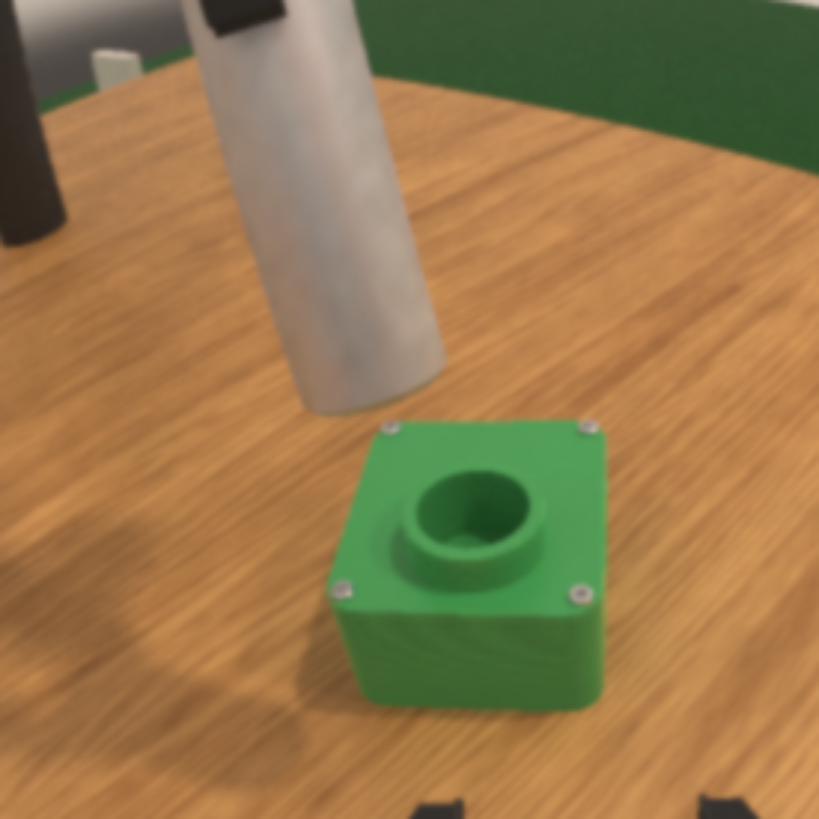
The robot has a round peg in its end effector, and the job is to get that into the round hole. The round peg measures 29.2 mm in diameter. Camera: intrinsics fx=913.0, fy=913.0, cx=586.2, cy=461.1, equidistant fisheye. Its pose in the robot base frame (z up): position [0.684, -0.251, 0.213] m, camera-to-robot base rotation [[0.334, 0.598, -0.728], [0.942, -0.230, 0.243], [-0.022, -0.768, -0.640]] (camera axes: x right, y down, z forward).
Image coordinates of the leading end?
x=376, y=388
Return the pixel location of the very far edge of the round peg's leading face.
x=378, y=369
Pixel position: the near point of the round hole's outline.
x=481, y=547
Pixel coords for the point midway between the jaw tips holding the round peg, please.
x=265, y=33
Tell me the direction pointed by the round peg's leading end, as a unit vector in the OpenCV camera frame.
[0.21, 0.88, 0.43]
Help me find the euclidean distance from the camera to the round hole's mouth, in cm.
23.6 cm
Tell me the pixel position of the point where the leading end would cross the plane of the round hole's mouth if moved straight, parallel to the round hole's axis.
x=420, y=600
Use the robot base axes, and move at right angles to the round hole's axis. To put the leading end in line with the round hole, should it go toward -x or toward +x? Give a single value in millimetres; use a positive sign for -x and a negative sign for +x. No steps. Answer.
+26.9
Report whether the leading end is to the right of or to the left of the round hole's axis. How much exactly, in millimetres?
Left, 16.7 mm
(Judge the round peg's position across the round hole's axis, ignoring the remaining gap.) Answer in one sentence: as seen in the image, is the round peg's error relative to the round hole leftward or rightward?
Its error is leftward.
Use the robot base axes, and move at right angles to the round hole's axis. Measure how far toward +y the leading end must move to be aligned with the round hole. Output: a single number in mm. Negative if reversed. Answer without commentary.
+19.6
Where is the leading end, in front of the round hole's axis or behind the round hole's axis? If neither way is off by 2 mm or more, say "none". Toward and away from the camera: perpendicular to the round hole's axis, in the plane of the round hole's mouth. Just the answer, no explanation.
In front
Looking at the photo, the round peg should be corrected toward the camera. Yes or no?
No
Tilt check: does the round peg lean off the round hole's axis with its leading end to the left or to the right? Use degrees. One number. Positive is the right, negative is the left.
+7
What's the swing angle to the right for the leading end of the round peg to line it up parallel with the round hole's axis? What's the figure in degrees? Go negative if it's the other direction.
-7
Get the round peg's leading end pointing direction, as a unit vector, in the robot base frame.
[0.29, 0.10, -0.95]
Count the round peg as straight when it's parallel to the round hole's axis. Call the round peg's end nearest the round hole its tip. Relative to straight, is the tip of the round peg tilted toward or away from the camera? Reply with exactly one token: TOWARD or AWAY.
TOWARD
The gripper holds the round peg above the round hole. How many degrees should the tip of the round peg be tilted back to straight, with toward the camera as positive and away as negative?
-16°
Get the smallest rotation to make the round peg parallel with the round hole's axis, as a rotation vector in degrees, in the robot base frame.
[-6, 17, 0]
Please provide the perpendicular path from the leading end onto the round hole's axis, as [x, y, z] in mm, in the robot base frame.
[-26.9, 19.6, 0.0]
